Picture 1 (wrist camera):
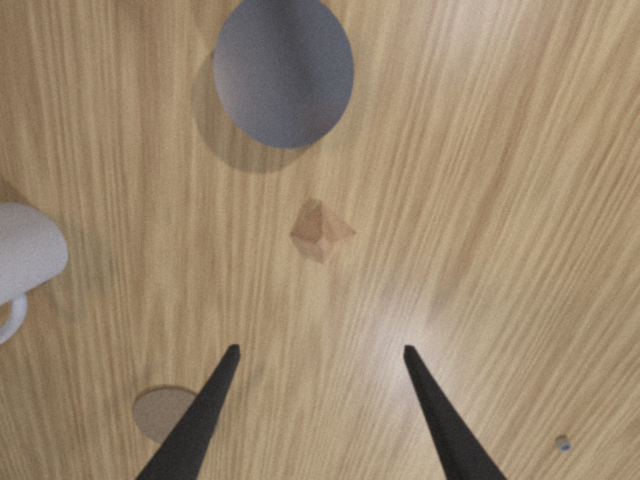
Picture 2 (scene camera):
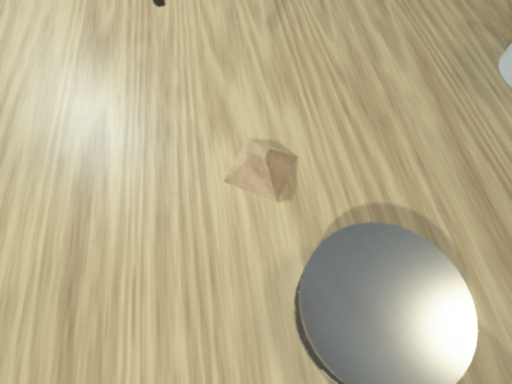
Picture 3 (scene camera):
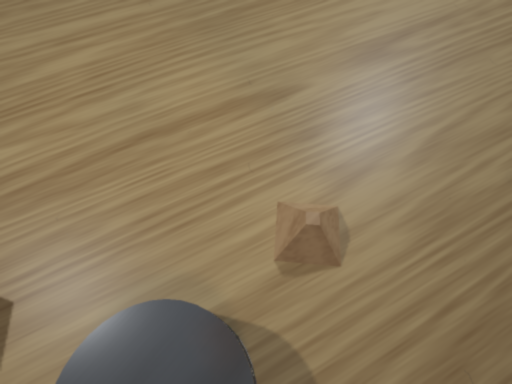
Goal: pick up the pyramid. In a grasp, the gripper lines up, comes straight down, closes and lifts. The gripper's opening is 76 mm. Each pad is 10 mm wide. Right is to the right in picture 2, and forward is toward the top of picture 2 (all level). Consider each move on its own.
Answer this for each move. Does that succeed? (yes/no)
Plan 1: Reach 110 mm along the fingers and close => no
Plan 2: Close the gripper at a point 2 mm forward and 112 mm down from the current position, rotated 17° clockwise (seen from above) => no
